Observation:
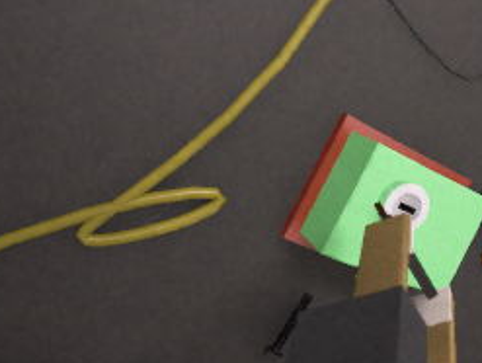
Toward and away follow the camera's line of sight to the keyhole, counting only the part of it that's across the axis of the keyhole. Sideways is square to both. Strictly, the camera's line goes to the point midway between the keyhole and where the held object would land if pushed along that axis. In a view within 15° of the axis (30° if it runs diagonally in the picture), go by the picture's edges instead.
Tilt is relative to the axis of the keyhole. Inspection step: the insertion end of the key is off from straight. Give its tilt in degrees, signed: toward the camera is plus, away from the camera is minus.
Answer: -6°

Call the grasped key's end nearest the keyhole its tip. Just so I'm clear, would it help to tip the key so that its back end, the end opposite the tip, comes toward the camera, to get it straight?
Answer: No

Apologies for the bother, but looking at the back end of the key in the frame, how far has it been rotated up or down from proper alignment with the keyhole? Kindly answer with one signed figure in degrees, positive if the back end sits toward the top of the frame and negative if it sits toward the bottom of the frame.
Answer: -12°

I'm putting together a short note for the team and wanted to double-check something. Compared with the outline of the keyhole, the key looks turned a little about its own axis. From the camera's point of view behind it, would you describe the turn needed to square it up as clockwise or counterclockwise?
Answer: Counterclockwise

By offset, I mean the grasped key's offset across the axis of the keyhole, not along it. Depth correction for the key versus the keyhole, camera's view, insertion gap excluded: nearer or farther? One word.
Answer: farther
